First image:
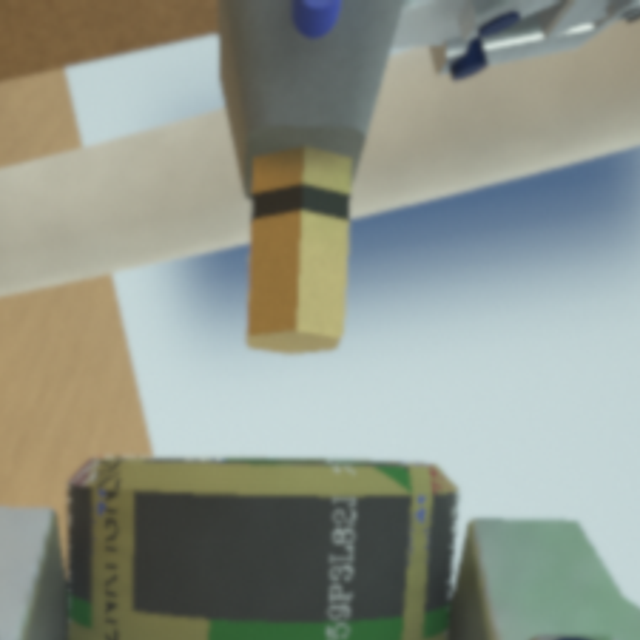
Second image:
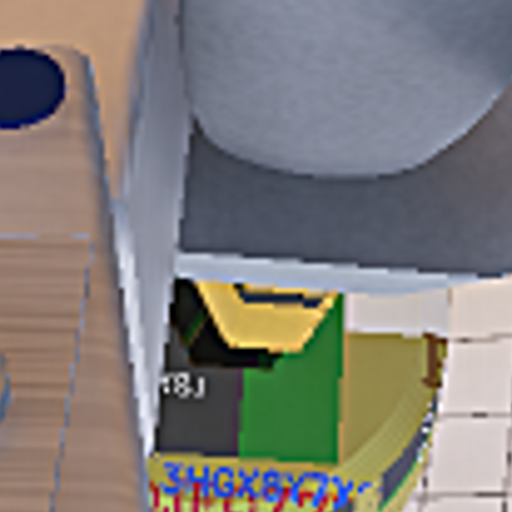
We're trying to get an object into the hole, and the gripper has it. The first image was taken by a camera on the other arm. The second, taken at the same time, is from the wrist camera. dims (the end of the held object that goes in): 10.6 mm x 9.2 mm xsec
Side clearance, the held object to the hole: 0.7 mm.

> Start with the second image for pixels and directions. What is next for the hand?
Swing the object's back end 8 deg left, pivoting on its tip. Shift the object 2.3 mm left and 3.5 mm away from the camera. Then guide it straight in.
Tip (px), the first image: (293, 343)
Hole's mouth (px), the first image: (258, 460)
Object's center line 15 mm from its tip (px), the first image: (300, 184)
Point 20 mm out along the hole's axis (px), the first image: (266, 241)
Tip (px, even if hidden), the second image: (265, 292)
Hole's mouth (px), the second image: (237, 303)
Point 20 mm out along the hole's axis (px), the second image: (224, 209)
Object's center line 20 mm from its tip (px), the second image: (299, 192)
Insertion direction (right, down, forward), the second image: [0.07, 0.42, 0.90]
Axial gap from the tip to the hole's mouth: 11.2 mm
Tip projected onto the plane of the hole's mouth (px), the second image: (270, 340)
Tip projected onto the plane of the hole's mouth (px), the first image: (288, 460)

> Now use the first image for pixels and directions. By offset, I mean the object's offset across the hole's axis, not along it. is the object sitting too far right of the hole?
yes

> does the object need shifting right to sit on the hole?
no
